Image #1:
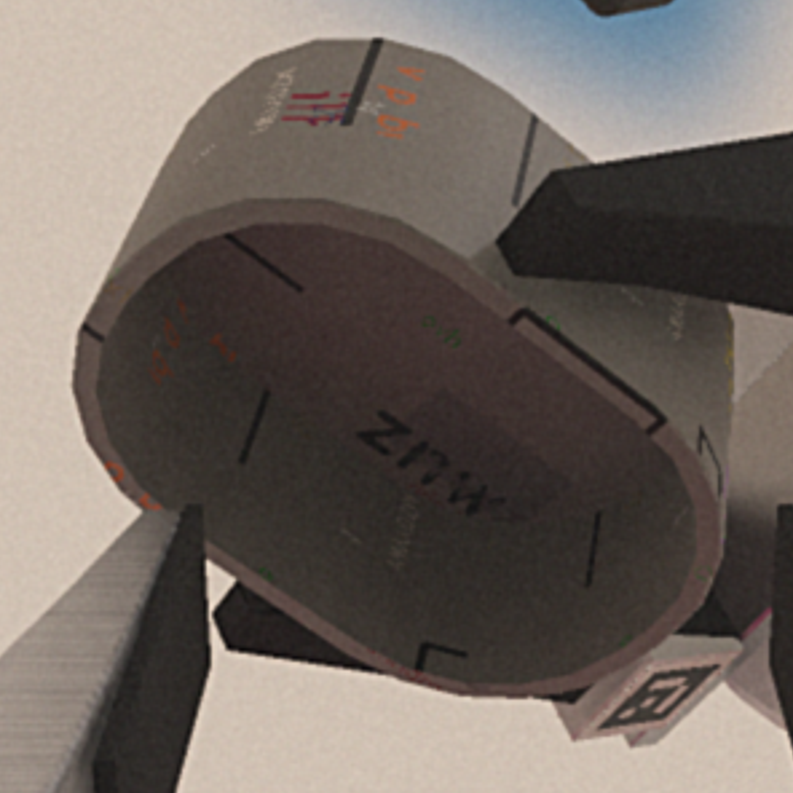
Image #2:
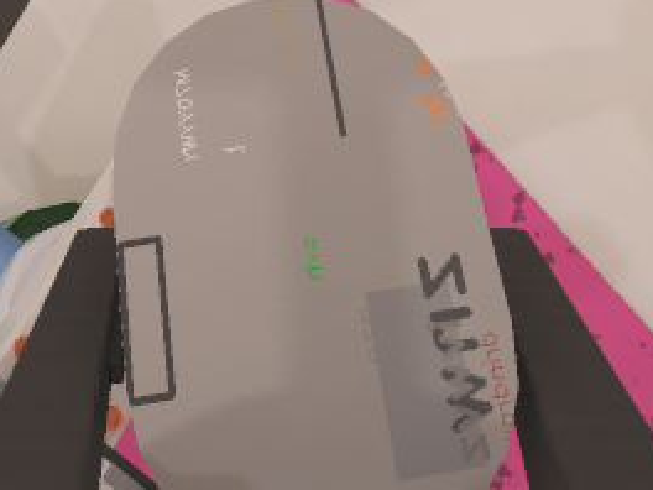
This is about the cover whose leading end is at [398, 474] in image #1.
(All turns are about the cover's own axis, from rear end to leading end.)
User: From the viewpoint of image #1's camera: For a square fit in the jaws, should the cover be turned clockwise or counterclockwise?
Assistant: Counterclockwise

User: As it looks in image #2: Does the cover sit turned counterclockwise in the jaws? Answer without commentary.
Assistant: Yes

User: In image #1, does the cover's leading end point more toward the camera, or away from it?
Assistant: Toward

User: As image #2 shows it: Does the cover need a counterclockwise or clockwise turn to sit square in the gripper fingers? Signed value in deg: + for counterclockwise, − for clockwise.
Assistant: -8

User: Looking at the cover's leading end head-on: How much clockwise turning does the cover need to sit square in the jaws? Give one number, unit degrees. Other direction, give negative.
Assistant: -8
